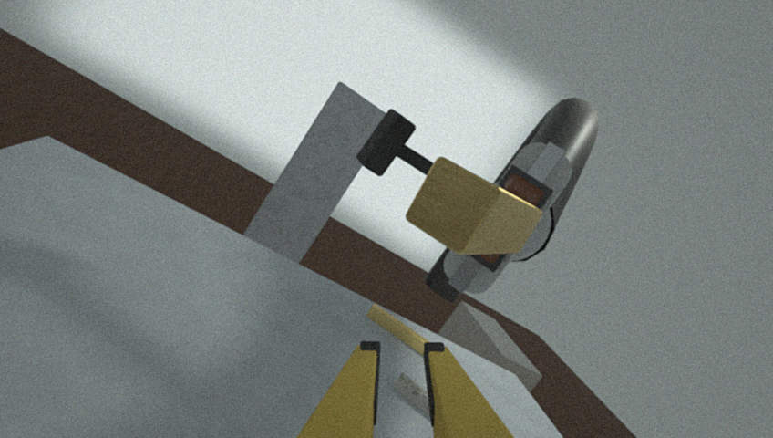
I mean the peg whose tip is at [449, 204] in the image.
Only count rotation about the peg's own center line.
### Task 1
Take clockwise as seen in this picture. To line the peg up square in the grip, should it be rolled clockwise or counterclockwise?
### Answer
Clockwise
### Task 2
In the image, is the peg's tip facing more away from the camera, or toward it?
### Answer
Toward
